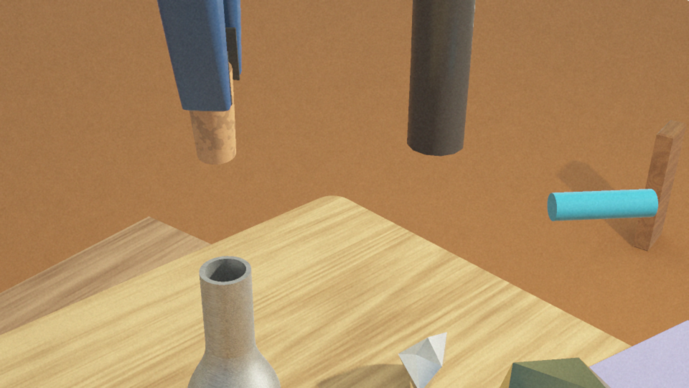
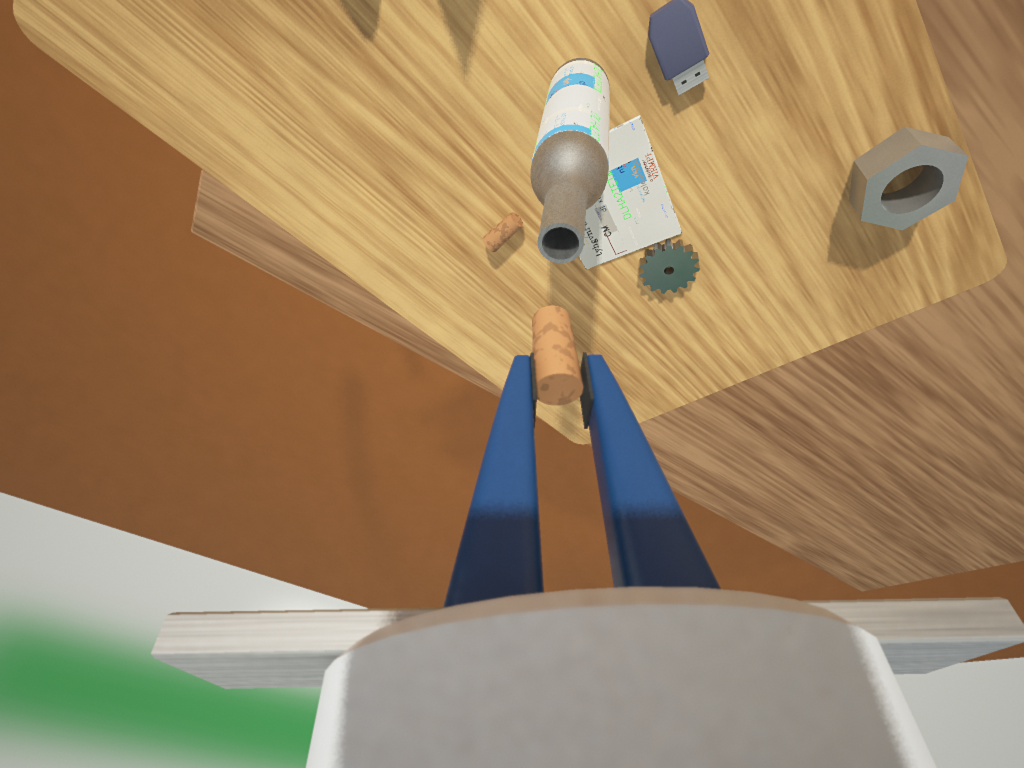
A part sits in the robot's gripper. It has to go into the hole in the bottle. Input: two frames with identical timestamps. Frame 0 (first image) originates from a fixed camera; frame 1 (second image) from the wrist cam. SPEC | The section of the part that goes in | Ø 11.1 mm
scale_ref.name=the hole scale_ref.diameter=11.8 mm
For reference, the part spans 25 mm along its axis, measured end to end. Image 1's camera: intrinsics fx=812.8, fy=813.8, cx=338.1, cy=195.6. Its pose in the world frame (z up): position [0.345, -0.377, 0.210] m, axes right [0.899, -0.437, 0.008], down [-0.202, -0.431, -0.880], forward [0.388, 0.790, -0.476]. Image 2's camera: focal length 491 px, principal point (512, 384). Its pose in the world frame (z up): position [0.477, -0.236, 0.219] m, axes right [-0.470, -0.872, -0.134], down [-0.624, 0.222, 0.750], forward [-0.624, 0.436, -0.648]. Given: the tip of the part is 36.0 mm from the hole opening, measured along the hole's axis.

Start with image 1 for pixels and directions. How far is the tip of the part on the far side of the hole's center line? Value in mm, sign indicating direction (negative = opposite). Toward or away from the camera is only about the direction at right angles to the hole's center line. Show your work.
Image 1: tip at (216, 153), hole at (225, 269)
Image 2: tip at (550, 320), hole at (560, 243)
Let g be the gap along the axis, d the offset away from image 1's camera, and s the offset to the right in image 1
s ≈ -0.1 mm
In image 1 it looks 30.2 mm out along the axis: 0.84 g + 0.55 d = 30.2
In image 2 it looks -0.1 mm across the axis (right is positive): -0.97 d - 0.23 s = -0.1
Solving: g = 35.9 mm, d = 0.1 mm
Answer: 0.1

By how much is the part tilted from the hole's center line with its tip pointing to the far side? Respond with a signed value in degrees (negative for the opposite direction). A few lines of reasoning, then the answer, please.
Tip at (216, 153)
10 mm back along its center line: (213, 120)
If it were straight, that would be at (214, 117)
The difference has a component of 2.3 px to the near side
At about 1.54 px/mm, that's 2.3 / 1.54 = 1.5 mm
Its back end leans asin(1.5 / 10) = 9° that way, so its tip points to the far side
Answer: 9

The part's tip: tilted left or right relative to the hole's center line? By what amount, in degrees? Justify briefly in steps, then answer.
Tip at (216, 153)
10 mm back along its center line: (213, 120)
If it were straight, that would be at (214, 117)
The difference has a component of 1.2 px left
At about 4.0 px/mm, that's 1.2 / 4.0 = 0.3 mm
Its back end leans asin(0.3 / 10) = 2° that way, so its tip points right
Answer: 2 degrees right
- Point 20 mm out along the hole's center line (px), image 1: (220, 207)
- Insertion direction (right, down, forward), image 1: [-0.01, 0.88, 0.48]
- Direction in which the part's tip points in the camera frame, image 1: [0.00, 0.80, 0.61]
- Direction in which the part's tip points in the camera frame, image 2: [-0.02, -0.76, 0.65]
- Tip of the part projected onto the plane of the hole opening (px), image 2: (560, 244)
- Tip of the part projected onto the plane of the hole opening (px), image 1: (224, 269)

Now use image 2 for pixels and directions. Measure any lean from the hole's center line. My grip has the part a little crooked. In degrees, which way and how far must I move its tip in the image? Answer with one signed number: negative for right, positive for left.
-9°

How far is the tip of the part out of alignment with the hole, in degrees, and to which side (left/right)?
9 degrees, left

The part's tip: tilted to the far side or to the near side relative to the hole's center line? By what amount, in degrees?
0 degrees
